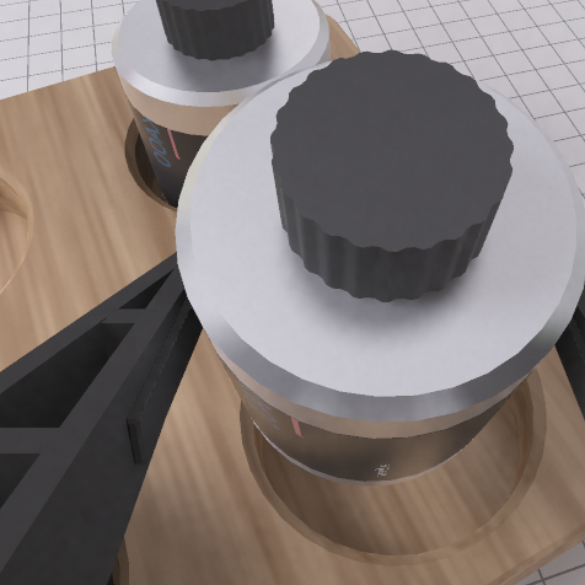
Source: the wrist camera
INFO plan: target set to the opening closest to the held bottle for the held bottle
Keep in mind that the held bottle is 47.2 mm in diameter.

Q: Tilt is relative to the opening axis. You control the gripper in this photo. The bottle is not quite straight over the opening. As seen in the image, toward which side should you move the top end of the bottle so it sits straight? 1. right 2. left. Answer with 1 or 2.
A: 2
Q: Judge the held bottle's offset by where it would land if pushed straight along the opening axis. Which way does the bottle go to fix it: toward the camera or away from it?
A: Toward the camera, 3.6 mm.
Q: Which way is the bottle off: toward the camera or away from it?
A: Away from the camera, 3.6 mm.
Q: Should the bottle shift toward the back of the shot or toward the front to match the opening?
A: Toward the front
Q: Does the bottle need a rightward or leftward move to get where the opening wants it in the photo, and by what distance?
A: Rightward, 4.8 mm
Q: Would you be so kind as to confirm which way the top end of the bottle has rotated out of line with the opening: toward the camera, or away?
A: Toward
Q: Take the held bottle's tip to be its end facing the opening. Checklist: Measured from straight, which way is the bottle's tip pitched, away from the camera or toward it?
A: The tip is pitched 9.2° away from the camera.
